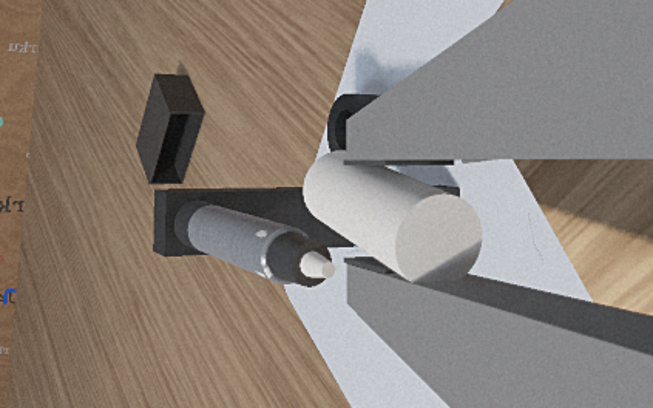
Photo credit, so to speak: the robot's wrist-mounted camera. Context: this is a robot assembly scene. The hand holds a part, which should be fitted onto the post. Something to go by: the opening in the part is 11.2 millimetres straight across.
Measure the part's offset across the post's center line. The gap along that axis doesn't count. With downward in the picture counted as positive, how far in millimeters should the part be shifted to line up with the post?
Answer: +15.7 mm
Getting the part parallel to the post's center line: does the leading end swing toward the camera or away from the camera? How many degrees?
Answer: Toward, 7°
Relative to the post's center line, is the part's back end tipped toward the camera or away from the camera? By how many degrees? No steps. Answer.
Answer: Toward, 7°
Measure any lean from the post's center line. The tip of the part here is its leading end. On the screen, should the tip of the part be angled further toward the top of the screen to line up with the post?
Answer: No
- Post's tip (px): (328, 270)
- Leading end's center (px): (337, 187)
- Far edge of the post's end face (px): (335, 271)
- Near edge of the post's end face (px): (321, 268)
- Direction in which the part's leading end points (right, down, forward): [-0.31, -0.17, 0.94]
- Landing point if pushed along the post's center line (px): (332, 186)
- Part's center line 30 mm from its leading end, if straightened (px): (436, 203)
